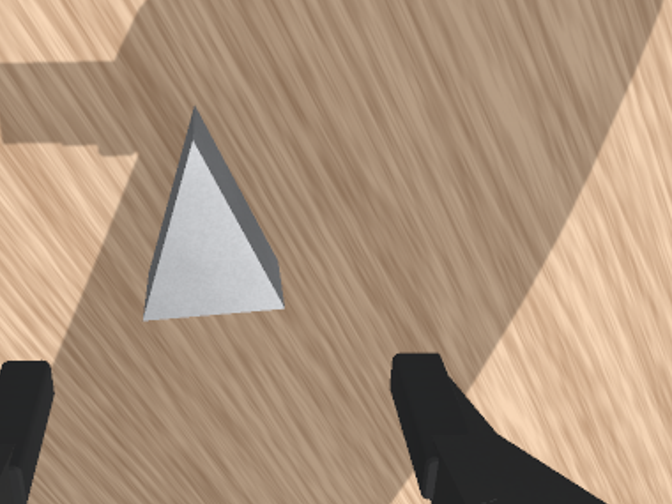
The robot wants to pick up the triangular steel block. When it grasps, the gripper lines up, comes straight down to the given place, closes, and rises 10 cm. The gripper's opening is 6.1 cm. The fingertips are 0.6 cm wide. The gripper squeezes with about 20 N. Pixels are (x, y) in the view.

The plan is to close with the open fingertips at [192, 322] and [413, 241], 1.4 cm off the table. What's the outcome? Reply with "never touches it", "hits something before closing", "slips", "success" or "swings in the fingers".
slips
